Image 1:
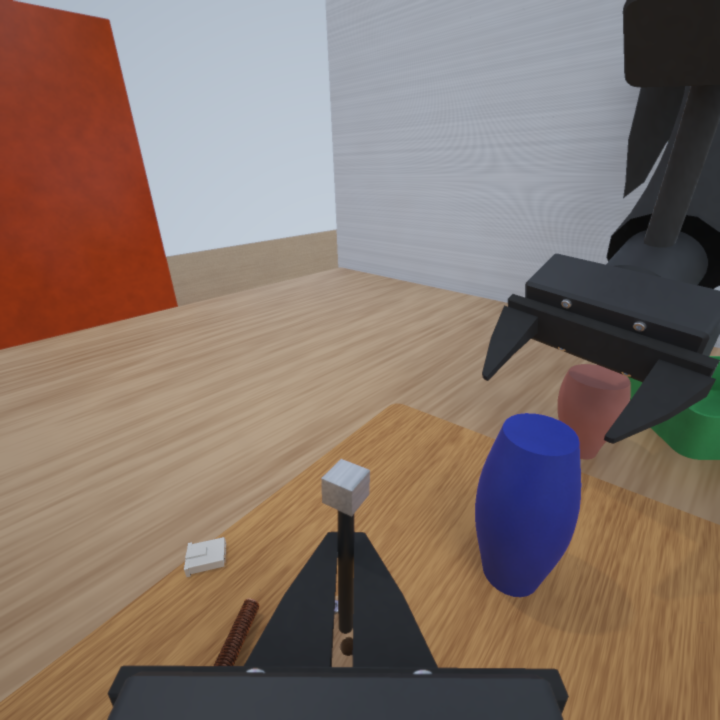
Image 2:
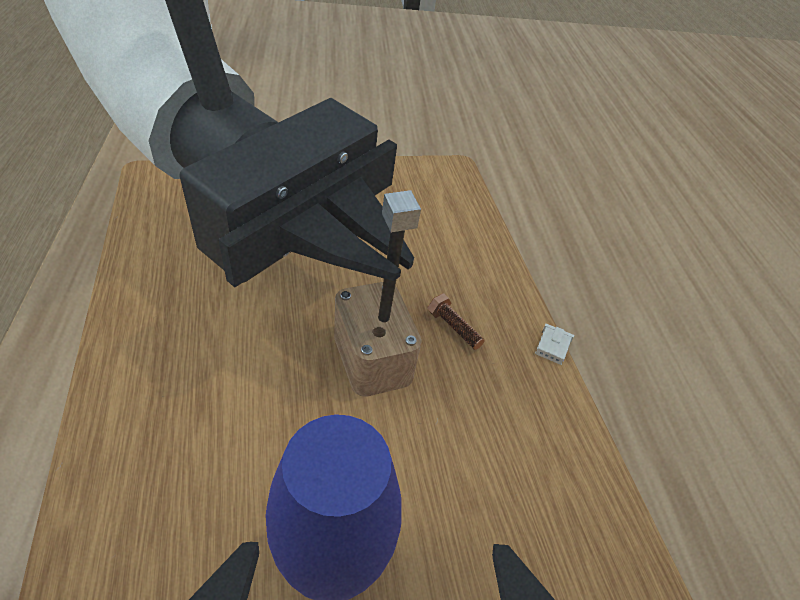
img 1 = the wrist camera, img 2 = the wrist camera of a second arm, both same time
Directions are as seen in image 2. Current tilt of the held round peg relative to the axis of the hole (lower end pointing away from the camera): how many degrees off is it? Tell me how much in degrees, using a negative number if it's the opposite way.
4
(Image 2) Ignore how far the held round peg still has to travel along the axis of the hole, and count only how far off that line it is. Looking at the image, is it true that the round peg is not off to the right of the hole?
No
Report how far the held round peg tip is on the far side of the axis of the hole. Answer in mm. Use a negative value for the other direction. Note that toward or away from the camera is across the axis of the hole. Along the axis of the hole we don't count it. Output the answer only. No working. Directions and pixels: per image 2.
0.0
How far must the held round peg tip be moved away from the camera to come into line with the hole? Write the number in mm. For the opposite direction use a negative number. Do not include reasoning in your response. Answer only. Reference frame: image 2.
0.0
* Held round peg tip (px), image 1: (345, 626)
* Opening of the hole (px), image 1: (348, 646)
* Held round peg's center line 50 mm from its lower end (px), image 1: (345, 522)
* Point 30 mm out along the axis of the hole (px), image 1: (345, 595)
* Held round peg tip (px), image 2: (383, 318)
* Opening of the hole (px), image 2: (379, 331)
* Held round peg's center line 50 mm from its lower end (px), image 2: (396, 239)
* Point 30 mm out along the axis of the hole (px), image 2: (384, 287)
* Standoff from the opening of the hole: 10.2 mm
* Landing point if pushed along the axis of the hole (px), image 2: (381, 332)
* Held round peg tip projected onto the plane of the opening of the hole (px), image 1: (346, 643)
